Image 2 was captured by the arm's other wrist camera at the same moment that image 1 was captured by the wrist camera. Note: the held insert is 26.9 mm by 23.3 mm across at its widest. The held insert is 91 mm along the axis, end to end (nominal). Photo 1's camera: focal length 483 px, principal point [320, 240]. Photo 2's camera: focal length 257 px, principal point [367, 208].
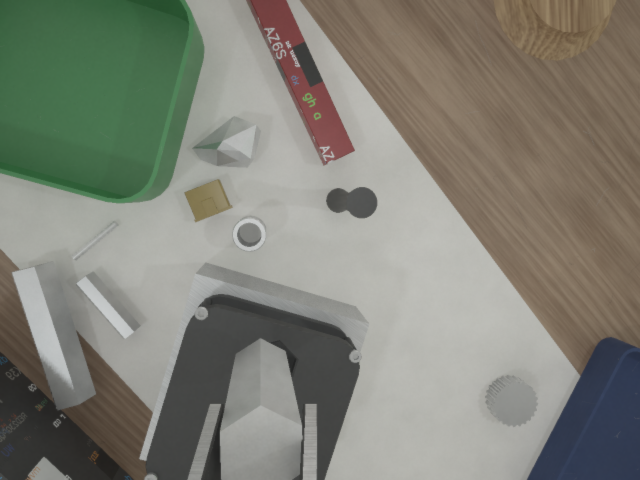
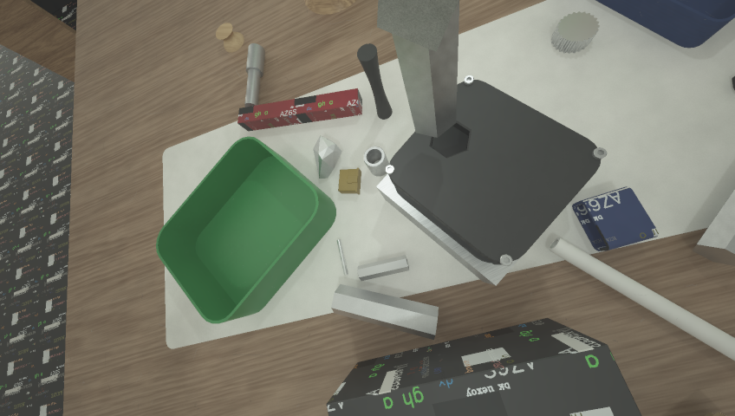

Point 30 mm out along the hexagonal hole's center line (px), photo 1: [271, 388]
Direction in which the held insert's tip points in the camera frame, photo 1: [-0.12, -0.01, 0.99]

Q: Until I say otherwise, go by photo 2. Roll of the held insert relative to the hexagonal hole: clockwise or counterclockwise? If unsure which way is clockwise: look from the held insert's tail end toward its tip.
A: Counterclockwise

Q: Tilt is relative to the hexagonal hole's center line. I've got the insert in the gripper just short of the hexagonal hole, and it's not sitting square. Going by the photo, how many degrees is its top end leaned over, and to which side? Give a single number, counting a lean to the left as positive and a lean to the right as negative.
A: 4.4°

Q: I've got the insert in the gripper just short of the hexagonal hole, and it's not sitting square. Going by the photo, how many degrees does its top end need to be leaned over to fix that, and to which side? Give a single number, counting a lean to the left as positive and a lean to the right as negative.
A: -4.4°
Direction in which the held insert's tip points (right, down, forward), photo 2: [0.30, 0.26, 0.92]
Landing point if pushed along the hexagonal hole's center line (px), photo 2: [433, 140]
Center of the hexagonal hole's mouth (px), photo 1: [271, 366]
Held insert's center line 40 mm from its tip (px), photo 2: [428, 67]

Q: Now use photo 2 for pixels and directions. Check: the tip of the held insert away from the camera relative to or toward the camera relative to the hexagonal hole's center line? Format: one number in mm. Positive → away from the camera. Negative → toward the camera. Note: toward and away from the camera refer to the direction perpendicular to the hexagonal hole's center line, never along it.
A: -1.6

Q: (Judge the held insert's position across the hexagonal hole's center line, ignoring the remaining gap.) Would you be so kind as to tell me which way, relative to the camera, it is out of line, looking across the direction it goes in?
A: Toward the camera
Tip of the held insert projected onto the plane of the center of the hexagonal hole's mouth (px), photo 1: [261, 347]
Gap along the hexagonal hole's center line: 28.1 mm
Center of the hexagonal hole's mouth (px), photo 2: [450, 138]

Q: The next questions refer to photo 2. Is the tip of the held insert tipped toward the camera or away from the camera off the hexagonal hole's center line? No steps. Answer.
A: Toward

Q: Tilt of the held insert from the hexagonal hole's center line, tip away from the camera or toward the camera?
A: Toward
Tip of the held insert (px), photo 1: [261, 366]
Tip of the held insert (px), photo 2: [433, 118]

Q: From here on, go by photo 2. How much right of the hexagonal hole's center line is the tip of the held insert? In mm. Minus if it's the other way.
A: -11.3

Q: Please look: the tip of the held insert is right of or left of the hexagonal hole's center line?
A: Left
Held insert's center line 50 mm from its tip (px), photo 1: [261, 402]
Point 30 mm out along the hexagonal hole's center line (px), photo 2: [454, 113]
